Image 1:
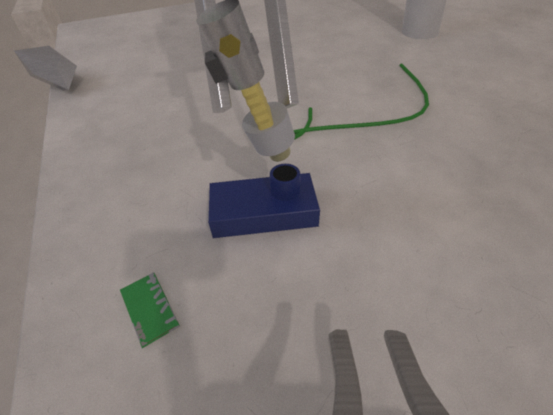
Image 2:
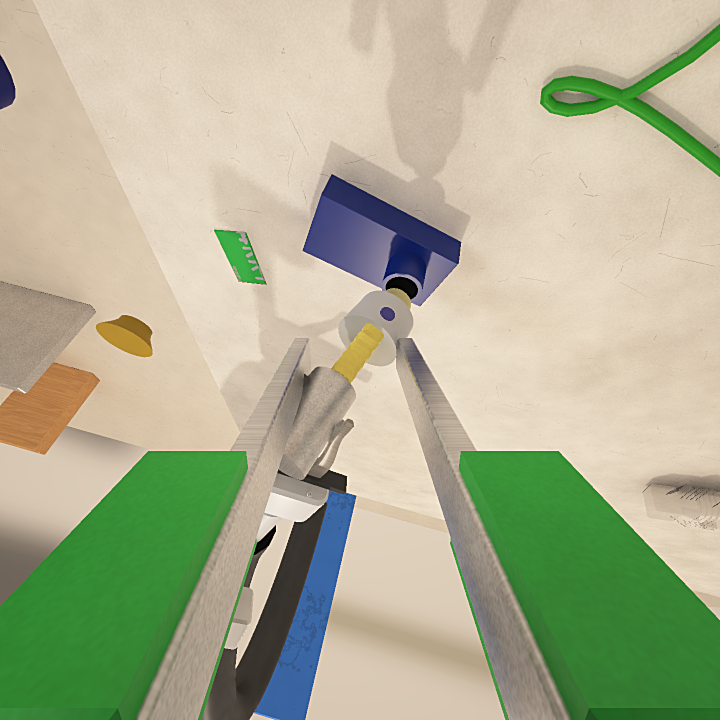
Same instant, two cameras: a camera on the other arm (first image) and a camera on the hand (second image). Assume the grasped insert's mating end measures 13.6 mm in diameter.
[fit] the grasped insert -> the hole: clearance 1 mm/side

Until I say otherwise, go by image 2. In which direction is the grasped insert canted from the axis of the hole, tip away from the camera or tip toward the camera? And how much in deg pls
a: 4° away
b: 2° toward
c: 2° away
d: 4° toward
a
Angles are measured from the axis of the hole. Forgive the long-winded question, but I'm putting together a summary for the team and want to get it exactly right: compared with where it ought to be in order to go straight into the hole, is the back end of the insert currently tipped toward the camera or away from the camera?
Toward
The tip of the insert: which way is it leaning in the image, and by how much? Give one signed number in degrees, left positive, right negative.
-17°
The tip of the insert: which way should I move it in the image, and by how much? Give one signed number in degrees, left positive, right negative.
17°
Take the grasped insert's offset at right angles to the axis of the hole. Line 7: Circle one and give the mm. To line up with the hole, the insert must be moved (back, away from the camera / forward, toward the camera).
Back, away from the camera, 5 mm
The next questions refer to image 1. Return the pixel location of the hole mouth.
(284, 173)
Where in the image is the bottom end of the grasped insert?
(280, 154)
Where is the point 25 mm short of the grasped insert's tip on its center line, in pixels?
(266, 122)
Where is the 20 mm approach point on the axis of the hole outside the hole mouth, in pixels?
(284, 147)
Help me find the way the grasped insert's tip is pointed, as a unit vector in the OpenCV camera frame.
[0.32, 0.60, 0.73]
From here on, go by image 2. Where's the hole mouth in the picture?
(401, 289)
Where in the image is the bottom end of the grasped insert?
(397, 300)
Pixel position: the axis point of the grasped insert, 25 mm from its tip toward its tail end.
(370, 336)
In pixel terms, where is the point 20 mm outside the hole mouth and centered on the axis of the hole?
(394, 320)
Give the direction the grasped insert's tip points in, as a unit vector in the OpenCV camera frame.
[0.51, -0.67, 0.55]
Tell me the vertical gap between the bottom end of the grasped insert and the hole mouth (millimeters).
12
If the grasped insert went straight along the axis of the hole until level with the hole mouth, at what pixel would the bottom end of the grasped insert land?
(402, 281)
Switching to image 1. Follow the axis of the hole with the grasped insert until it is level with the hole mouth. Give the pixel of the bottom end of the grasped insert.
(280, 169)
